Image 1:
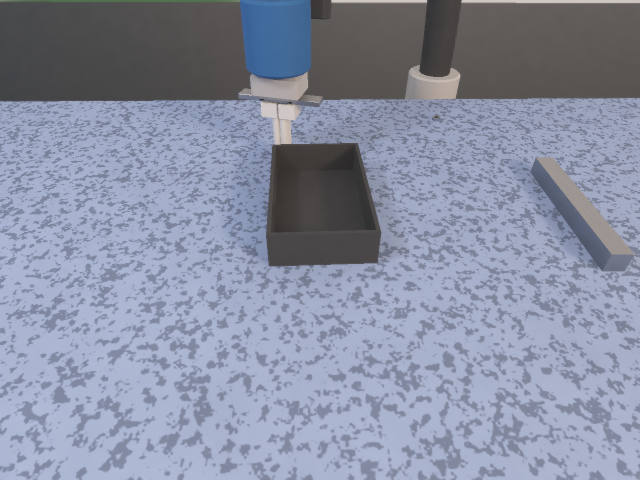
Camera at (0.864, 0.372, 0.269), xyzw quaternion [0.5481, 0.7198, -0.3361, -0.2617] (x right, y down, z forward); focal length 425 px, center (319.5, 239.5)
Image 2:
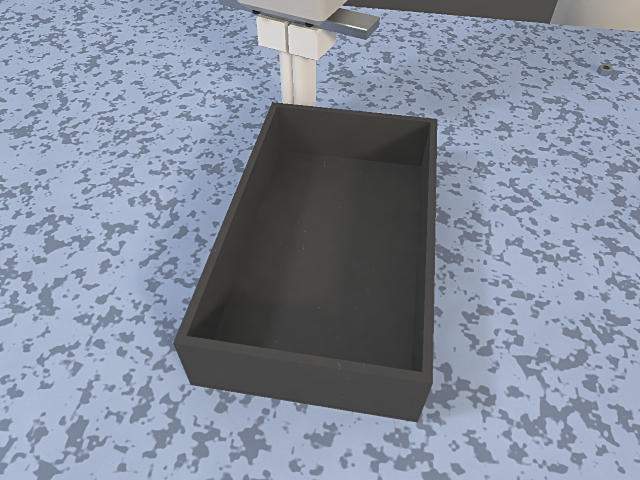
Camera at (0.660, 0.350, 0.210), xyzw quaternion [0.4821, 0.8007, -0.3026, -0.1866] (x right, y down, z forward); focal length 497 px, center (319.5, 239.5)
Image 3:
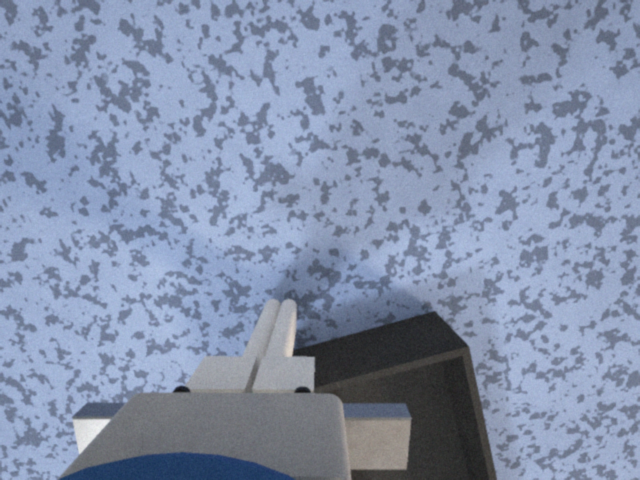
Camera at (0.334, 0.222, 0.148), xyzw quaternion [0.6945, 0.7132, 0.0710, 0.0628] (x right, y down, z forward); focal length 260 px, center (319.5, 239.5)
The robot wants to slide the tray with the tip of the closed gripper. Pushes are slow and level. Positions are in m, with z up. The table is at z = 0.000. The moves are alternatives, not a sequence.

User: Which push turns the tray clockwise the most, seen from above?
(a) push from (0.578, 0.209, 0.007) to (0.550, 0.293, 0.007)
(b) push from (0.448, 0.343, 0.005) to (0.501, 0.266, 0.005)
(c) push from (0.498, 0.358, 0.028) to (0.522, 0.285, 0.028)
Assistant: (c)
